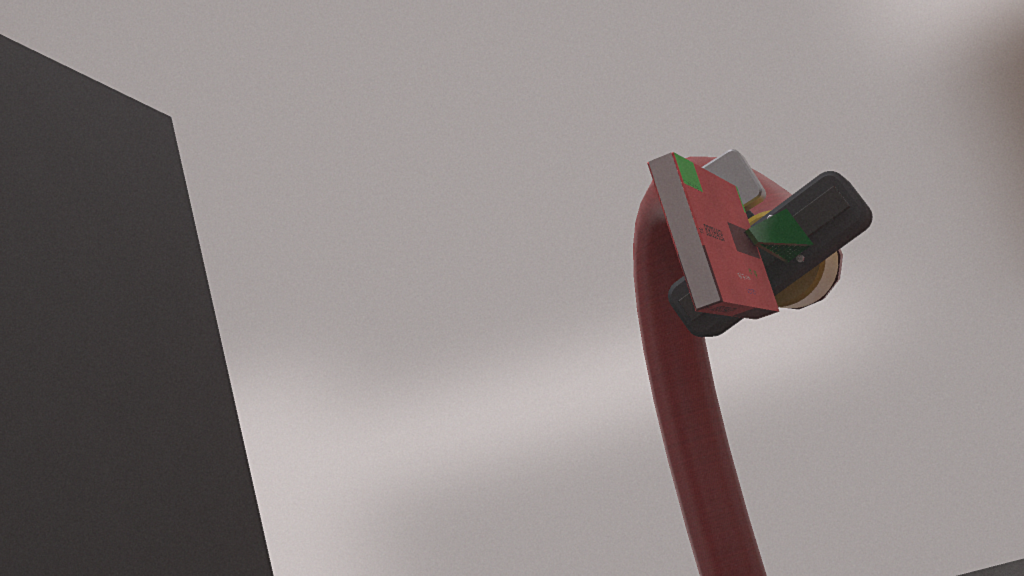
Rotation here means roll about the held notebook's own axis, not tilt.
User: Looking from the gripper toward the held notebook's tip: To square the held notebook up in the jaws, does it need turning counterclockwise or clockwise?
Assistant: Clockwise
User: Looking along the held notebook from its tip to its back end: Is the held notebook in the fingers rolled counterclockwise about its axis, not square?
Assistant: No
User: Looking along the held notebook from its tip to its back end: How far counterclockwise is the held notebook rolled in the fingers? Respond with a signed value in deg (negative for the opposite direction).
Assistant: -17
